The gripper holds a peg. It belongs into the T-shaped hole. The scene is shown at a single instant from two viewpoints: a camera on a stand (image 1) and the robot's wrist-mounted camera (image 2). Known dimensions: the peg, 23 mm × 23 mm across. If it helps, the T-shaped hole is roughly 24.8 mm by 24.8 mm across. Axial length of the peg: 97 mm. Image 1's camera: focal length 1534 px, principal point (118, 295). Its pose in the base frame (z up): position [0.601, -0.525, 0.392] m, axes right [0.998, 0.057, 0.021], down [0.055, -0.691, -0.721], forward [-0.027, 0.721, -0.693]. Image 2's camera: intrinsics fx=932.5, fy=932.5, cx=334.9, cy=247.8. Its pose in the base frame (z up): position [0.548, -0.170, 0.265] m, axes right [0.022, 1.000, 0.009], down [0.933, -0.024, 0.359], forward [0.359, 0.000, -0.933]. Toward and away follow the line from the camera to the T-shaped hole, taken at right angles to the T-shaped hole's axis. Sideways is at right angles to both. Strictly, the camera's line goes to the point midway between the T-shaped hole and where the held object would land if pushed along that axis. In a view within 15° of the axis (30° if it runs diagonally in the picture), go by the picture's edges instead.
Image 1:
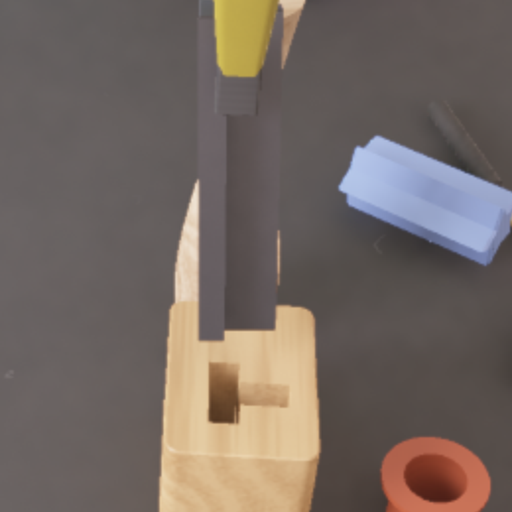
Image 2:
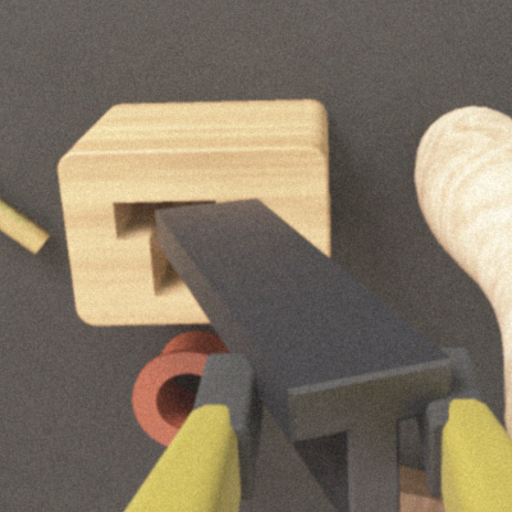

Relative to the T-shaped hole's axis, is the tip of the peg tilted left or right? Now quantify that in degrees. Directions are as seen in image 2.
left, 17°
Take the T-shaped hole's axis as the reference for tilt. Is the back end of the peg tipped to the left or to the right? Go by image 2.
right
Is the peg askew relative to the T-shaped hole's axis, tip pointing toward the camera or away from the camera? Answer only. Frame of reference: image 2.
away
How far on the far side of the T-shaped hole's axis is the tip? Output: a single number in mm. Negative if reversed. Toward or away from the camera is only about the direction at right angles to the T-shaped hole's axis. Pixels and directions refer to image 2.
-10
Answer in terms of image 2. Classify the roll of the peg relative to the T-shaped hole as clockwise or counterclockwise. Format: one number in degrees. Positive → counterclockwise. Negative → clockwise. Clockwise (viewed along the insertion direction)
0
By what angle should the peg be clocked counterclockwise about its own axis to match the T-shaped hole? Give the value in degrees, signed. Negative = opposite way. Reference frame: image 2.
0
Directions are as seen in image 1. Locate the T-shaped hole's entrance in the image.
(249, 394)
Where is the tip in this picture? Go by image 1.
(236, 326)
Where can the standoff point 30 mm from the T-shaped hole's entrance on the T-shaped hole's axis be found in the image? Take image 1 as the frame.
(258, 323)
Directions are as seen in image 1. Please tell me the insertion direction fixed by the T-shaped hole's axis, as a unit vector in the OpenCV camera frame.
[-0.02, 0.72, 0.69]
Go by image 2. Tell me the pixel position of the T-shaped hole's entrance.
(168, 249)
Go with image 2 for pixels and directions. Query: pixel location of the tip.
(210, 252)
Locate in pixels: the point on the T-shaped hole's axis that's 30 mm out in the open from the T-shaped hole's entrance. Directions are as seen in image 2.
(146, 300)
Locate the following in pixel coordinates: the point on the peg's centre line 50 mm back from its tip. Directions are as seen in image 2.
(274, 330)
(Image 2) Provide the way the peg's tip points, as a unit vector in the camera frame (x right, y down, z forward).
[-0.35, -0.27, 0.90]
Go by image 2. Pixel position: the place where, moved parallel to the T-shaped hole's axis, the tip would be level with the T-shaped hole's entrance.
(217, 228)
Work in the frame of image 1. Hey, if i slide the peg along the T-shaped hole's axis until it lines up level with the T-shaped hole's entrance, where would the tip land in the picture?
(232, 363)
